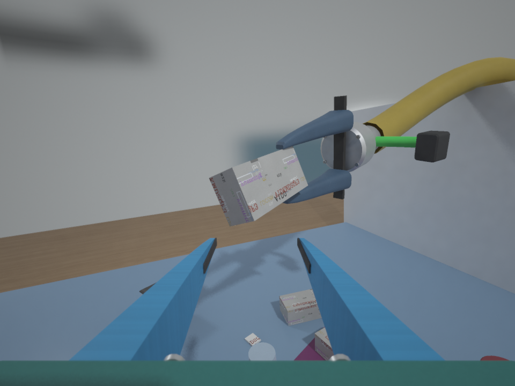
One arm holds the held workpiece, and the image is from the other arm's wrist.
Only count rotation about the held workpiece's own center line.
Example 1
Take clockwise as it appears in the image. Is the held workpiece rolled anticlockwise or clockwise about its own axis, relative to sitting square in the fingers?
anticlockwise

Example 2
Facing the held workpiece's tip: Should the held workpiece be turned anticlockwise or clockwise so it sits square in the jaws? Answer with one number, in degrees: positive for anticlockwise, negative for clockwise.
-21

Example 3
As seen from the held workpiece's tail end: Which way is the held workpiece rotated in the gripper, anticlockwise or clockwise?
clockwise
